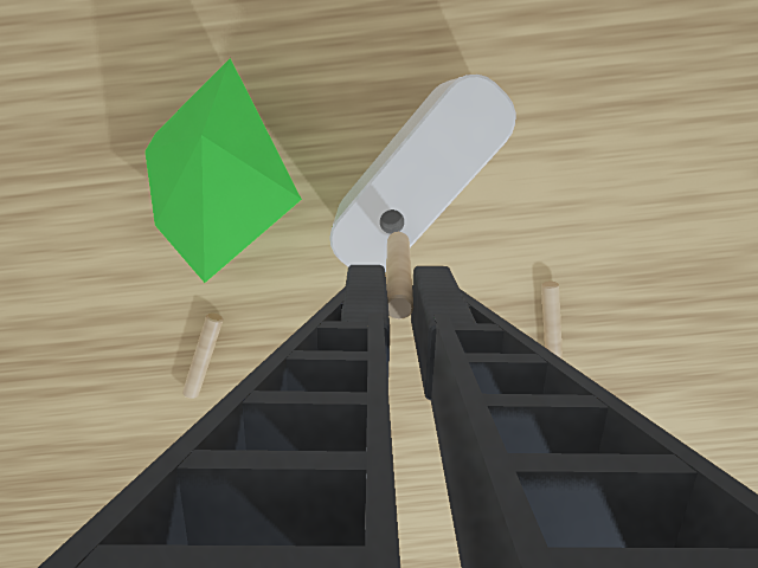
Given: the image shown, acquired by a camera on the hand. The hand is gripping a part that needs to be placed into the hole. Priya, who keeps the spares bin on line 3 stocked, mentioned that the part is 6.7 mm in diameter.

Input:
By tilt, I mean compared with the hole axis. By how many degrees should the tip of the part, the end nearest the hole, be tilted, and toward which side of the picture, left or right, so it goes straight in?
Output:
3° to the left
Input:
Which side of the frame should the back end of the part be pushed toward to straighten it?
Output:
Right
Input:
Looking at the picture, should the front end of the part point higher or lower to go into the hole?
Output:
lower
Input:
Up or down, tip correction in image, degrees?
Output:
Down 8°
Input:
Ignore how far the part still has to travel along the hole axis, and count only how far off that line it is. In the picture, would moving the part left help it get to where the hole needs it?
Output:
Yes
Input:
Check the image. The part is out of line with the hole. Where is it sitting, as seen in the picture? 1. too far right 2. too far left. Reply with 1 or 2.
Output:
1
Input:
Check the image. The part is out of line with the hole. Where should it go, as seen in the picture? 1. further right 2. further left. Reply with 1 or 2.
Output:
2
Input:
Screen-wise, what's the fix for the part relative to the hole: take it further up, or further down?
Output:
Take it further up on the screen.
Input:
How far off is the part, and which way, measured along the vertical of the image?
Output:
5.2 mm toward the bottom
